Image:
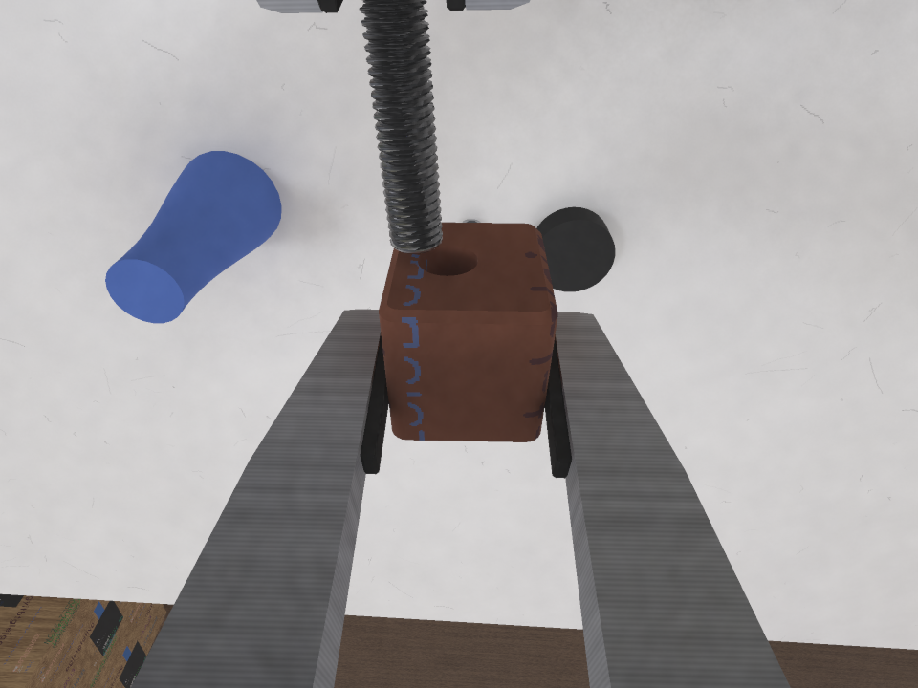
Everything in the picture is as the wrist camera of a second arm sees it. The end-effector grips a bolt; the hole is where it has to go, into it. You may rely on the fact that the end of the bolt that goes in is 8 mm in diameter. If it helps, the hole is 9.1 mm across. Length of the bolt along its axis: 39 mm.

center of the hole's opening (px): (447, 260)
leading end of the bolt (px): (416, 241)
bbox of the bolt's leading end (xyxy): [391, 228, 442, 254]
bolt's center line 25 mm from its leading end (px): (398, 55)
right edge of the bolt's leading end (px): (442, 239)
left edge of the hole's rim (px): (417, 260)
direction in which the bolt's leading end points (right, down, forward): [0.03, 0.76, 0.65]
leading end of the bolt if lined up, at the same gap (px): (447, 245)
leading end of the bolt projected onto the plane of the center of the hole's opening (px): (417, 255)

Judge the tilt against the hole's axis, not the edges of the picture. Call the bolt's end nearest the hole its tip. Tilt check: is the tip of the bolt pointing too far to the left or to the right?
right

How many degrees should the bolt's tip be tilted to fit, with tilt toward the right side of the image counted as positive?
-2°

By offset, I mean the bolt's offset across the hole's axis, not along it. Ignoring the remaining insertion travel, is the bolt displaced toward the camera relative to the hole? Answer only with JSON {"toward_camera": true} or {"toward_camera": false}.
{"toward_camera": false}

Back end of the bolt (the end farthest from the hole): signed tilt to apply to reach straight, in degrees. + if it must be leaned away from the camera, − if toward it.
2°

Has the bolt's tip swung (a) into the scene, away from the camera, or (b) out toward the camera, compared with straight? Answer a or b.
a
